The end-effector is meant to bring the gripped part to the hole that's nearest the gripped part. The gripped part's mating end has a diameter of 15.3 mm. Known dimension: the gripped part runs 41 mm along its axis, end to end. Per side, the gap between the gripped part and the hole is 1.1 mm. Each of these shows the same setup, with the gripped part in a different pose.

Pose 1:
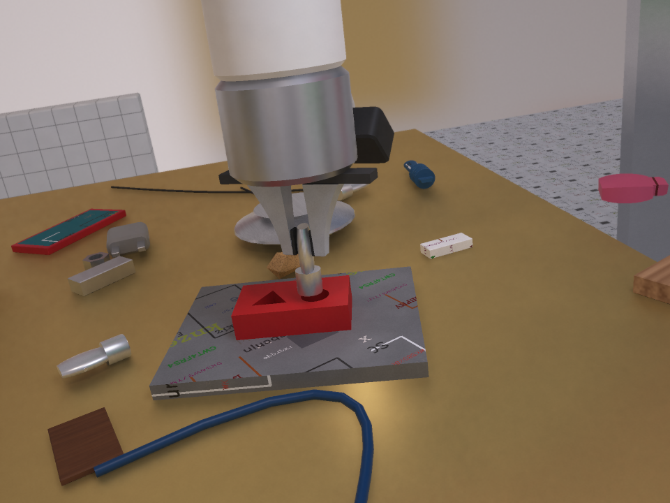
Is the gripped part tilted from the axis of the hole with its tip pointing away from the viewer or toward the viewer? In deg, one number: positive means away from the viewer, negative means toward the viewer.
-3

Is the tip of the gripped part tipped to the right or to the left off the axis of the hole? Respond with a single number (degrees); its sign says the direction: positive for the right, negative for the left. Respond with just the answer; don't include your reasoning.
-2

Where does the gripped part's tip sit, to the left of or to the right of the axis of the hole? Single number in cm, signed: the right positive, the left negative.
-0.2
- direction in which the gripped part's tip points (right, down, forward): [0.09, 0.94, 0.32]

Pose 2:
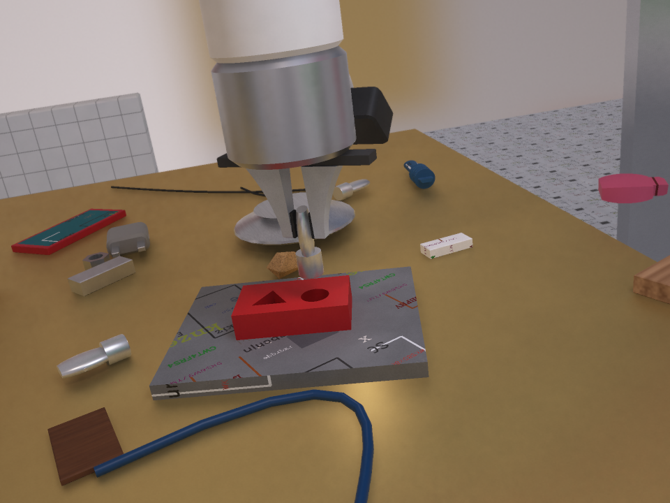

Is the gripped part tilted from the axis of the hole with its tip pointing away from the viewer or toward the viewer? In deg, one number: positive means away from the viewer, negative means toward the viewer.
0

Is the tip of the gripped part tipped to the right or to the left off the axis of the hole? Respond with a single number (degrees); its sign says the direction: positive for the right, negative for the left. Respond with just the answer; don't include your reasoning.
0

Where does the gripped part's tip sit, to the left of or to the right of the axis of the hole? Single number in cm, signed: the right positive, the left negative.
0.0
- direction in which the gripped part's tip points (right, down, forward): [0.12, 0.92, 0.38]
